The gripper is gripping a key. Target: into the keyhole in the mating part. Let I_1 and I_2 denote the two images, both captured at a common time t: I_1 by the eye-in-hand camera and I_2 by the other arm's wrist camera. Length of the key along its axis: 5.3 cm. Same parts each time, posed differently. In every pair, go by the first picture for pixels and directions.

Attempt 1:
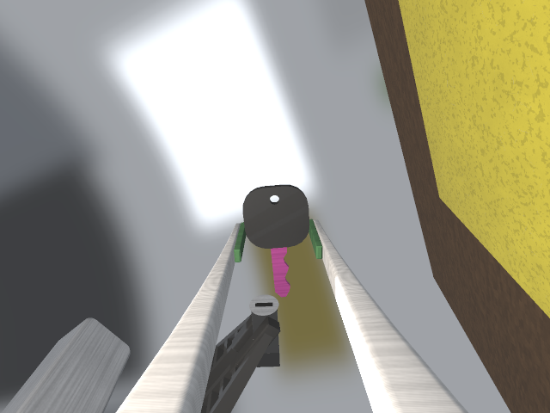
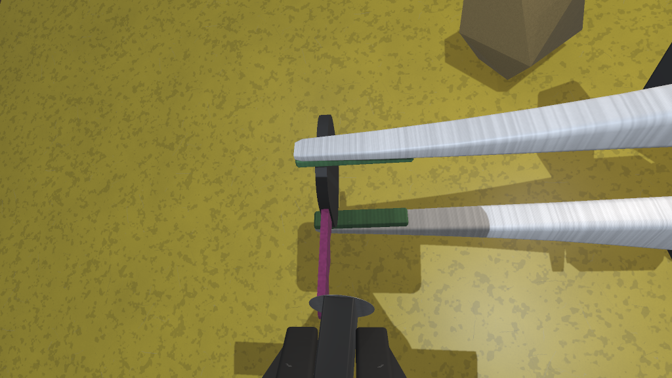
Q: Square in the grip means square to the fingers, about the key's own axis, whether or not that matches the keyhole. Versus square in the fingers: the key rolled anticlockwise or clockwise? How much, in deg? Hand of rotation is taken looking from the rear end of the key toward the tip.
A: 0 degrees

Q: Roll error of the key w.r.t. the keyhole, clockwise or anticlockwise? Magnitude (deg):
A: 0 degrees

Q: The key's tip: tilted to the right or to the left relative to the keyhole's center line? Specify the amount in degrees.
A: right, 2 degrees

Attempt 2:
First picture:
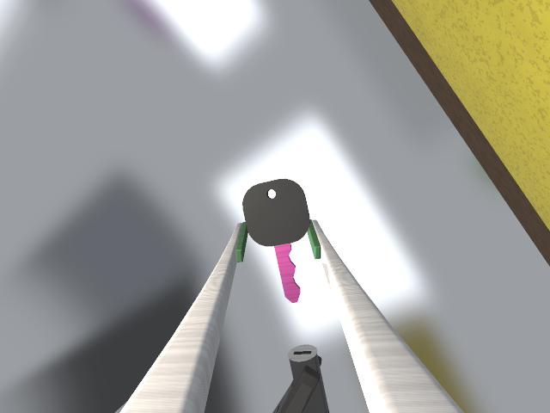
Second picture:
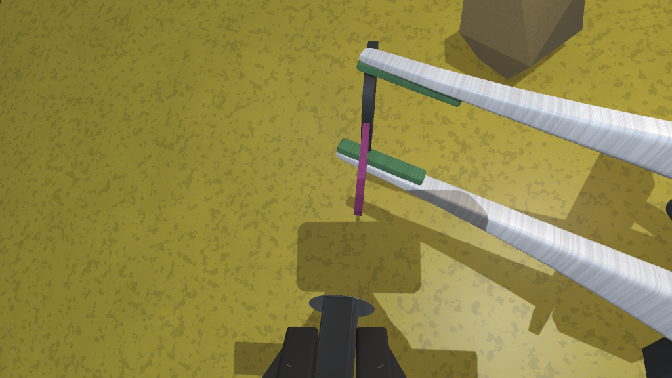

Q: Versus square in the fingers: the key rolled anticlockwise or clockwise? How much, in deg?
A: clockwise, 11 degrees

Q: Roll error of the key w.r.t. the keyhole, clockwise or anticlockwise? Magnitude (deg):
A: anticlockwise, 4 degrees

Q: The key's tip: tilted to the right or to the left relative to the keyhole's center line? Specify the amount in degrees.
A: 0 degrees

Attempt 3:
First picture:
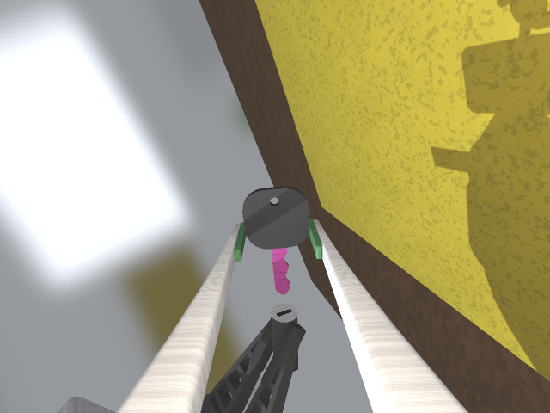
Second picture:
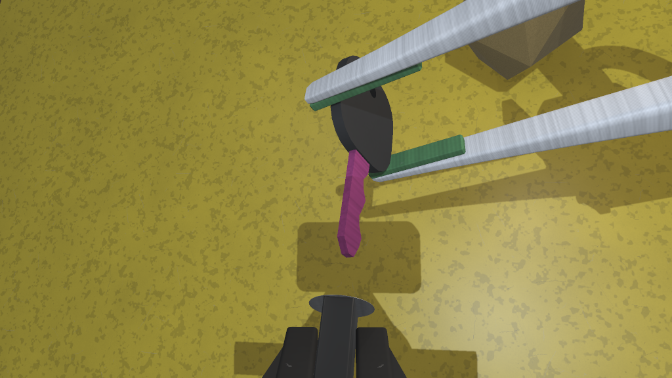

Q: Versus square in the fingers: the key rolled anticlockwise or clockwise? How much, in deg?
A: 0 degrees

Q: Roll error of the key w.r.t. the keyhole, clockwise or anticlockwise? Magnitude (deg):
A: clockwise, 25 degrees

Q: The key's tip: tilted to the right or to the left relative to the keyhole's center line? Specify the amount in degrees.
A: right, 3 degrees

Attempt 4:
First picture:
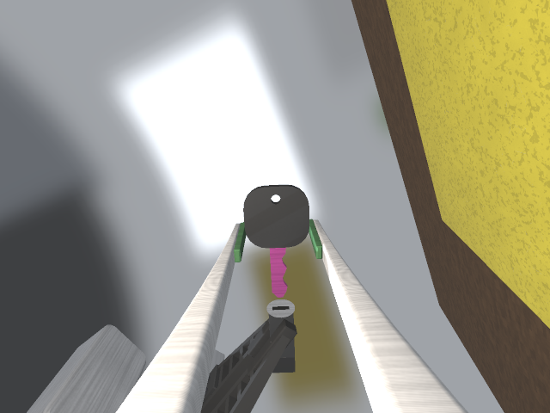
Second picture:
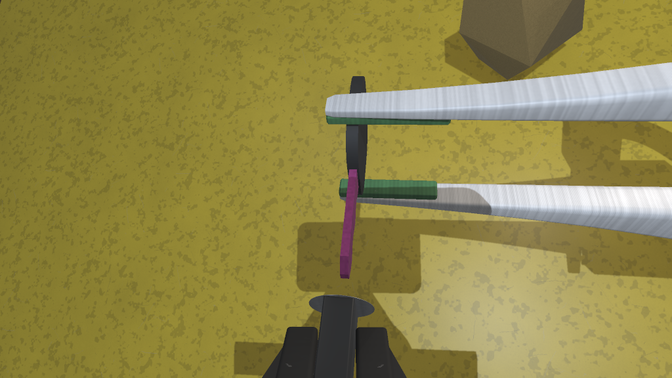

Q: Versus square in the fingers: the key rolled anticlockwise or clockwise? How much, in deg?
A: 0 degrees

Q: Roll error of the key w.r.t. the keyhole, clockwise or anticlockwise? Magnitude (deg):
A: 0 degrees

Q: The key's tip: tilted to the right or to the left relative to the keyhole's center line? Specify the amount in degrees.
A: 0 degrees

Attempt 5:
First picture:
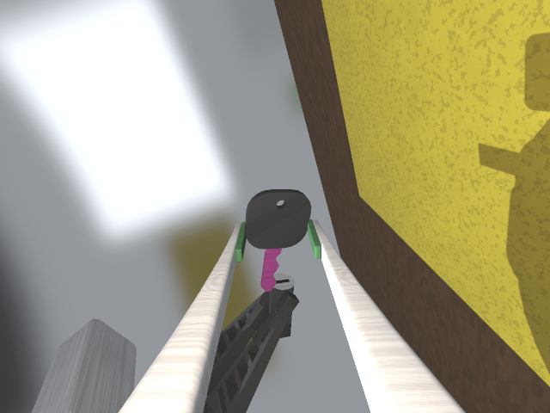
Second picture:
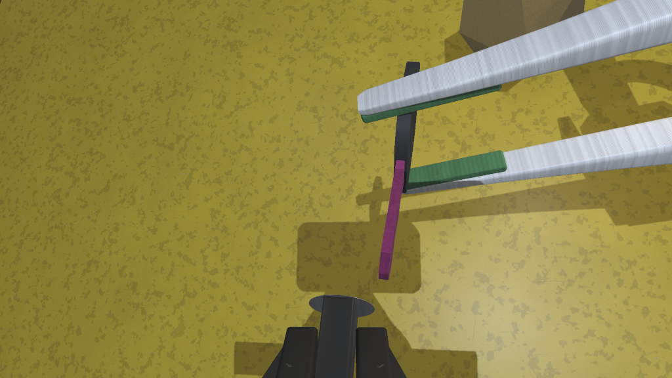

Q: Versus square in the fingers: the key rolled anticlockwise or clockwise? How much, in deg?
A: anticlockwise, 14 degrees

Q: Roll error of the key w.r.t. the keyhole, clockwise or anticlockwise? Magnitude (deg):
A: 0 degrees

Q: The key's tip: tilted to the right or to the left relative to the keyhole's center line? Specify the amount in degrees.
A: left, 5 degrees
